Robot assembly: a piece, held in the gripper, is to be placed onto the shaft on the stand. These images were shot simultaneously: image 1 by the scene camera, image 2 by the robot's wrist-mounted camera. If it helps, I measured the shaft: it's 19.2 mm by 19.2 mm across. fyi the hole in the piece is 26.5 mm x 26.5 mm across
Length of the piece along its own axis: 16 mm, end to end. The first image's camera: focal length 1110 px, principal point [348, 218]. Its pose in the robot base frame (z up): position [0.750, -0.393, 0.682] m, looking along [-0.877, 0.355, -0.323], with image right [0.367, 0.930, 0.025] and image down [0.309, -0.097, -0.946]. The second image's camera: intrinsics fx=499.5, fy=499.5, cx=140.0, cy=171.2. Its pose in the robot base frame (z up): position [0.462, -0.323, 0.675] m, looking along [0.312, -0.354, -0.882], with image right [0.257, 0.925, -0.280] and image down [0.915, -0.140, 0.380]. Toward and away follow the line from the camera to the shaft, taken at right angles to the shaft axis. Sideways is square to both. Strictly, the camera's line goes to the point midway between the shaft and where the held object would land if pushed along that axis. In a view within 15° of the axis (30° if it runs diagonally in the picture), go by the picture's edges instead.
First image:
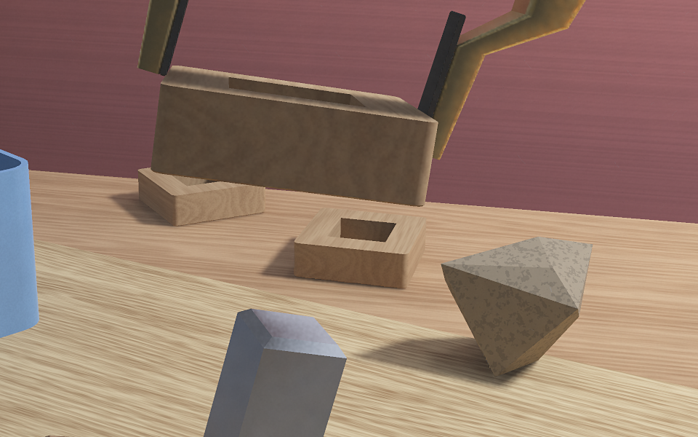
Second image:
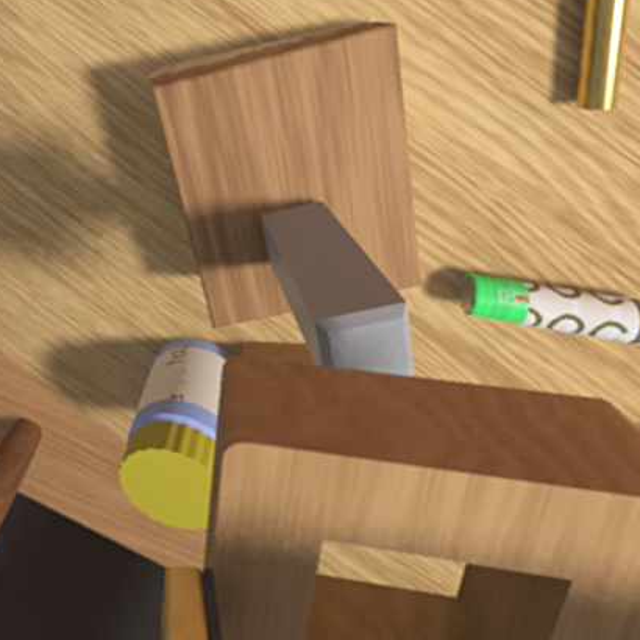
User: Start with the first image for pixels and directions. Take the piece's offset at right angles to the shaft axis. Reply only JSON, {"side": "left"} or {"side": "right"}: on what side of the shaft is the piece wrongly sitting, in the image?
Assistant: {"side": "left"}
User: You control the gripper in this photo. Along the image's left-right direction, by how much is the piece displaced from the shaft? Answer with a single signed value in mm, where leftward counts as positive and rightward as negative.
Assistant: +11 mm
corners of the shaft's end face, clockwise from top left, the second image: [328, 332], [402, 317], [409, 375], [338, 389]
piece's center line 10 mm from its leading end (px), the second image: [404, 588]
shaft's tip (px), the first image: [293, 326]
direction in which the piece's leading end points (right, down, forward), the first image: [-0.15, 0.97, 0.19]
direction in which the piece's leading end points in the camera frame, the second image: [0.14, -0.27, 0.95]
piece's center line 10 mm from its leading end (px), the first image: [290, 120]
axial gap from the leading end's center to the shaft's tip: 34 mm
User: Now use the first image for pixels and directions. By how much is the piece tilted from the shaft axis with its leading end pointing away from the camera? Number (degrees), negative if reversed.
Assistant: -2
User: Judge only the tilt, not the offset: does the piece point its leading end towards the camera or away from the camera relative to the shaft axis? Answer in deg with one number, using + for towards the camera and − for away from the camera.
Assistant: 2
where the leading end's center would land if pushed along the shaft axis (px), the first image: [241, 318]
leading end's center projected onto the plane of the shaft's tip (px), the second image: [312, 364]
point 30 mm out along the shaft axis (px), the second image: [449, 484]
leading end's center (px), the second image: [380, 517]
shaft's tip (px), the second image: [369, 354]
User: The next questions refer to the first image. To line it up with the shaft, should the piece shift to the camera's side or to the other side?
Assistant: the other side
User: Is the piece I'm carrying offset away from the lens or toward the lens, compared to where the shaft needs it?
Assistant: It's offset toward the lens.
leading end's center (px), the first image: [283, 168]
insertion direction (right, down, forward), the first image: [-0.27, 0.94, 0.22]
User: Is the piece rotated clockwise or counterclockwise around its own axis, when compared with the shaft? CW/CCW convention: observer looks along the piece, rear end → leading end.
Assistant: clockwise
